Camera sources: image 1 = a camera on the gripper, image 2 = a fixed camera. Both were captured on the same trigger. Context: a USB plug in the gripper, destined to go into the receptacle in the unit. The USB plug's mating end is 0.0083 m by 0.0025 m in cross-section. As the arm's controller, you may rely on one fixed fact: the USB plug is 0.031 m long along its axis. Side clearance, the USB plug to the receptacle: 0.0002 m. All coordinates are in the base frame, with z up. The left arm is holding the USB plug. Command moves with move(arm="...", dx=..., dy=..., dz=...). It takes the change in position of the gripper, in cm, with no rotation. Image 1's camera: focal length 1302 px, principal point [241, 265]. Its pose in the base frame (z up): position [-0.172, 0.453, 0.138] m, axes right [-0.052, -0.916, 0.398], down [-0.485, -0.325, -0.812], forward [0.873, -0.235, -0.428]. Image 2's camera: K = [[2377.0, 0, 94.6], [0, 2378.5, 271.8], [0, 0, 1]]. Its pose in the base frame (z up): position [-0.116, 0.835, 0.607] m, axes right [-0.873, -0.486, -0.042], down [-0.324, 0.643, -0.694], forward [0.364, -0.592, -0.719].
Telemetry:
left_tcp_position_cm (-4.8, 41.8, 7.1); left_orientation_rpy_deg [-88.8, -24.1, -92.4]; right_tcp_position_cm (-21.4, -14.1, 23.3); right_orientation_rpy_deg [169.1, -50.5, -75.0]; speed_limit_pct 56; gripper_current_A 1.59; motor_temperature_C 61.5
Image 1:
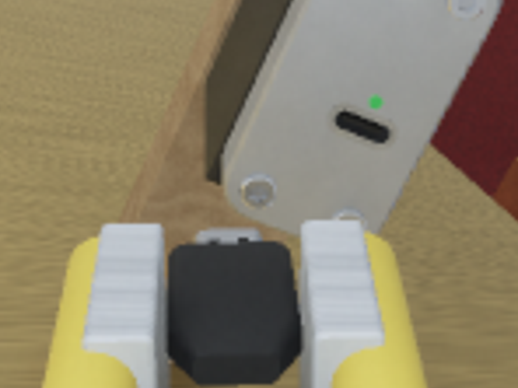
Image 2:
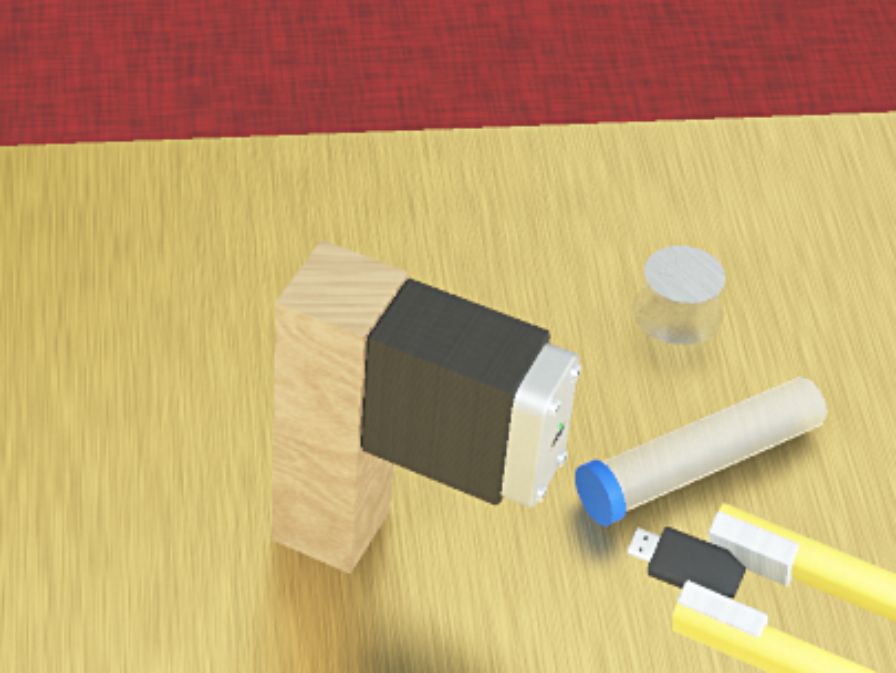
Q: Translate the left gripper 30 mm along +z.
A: move(arm="left", dx=0.0, dy=0.0, dz=3.0)
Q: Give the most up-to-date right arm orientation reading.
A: [169.1, -50.5, -75.0]
